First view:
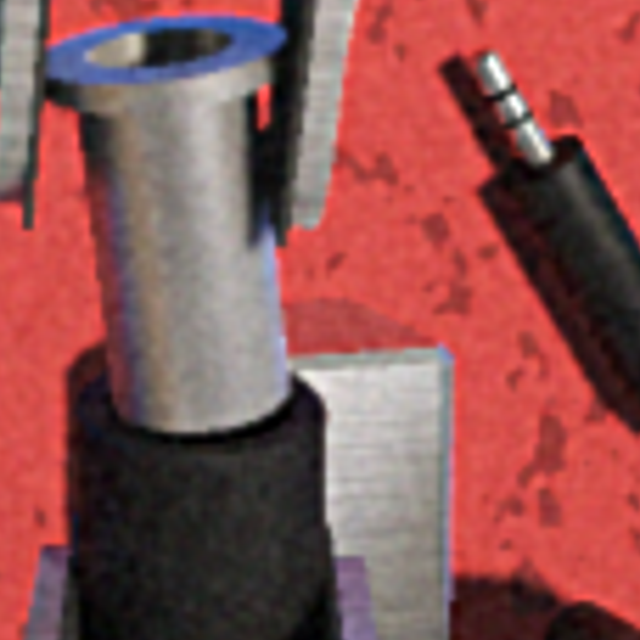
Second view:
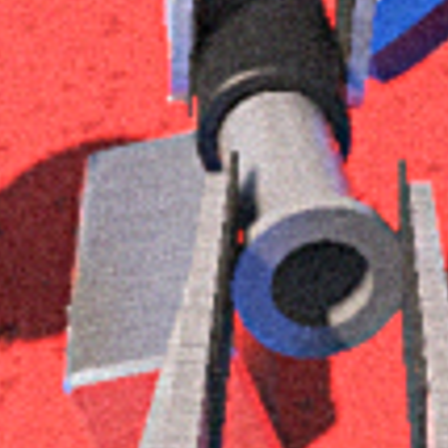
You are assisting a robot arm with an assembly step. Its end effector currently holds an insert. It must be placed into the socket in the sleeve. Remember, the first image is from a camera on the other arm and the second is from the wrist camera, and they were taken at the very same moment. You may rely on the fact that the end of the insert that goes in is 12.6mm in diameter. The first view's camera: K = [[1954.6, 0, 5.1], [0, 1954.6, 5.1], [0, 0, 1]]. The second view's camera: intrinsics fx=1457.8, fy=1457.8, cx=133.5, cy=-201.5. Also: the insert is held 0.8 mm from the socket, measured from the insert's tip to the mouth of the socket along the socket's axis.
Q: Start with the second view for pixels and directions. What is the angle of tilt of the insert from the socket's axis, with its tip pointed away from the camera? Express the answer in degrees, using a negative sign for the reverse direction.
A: -1
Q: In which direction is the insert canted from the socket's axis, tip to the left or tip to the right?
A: left
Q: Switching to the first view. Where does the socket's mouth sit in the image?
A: (200, 400)
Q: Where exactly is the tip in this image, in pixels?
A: (201, 391)
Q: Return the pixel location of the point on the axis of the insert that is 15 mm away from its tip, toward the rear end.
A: (177, 191)
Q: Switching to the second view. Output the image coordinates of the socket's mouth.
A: (274, 139)
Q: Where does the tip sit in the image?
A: (275, 141)
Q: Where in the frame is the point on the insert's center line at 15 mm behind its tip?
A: (300, 220)
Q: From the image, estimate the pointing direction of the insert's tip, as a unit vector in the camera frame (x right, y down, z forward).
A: [-0.08, -0.31, 0.95]
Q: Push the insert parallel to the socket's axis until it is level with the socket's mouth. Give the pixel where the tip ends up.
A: (274, 137)
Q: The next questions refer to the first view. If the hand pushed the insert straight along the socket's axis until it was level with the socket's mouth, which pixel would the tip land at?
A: (201, 402)
